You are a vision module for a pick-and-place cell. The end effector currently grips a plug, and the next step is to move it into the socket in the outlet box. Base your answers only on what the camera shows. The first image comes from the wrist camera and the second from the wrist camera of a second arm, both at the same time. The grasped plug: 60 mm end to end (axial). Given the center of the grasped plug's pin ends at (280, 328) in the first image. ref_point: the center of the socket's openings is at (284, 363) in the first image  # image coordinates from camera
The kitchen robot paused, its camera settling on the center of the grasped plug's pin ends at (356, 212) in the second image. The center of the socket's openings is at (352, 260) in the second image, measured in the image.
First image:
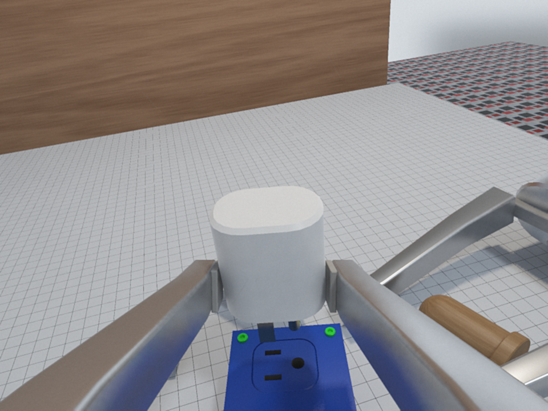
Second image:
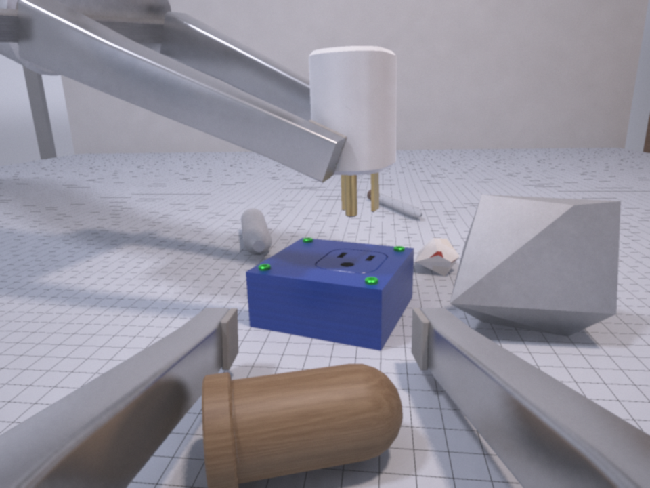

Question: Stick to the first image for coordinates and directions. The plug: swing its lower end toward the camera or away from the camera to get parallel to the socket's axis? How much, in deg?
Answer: toward, 1 degree

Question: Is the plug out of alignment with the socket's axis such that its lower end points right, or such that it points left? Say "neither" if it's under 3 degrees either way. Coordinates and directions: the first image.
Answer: neither

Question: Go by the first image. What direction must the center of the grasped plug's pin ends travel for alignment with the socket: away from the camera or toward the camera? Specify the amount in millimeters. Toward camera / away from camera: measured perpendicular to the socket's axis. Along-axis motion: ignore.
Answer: toward, 2 mm

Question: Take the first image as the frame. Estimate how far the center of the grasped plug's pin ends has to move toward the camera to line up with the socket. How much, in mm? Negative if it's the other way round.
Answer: 2
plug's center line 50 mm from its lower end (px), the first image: (268, 230)
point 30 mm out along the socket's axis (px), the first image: (278, 315)
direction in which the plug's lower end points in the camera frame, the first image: [0.09, 0.85, 0.52]
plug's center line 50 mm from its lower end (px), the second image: (354, 81)
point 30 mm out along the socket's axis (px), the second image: (351, 189)
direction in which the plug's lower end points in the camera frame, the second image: [0.04, 0.96, 0.29]
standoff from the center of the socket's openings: 20 mm
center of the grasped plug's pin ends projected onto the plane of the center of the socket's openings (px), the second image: (356, 260)
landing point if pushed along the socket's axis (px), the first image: (284, 360)

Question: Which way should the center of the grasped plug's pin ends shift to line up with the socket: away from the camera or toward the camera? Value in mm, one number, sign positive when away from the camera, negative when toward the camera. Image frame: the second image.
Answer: 1

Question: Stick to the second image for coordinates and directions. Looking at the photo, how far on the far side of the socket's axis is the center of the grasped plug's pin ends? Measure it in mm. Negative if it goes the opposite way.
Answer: -1
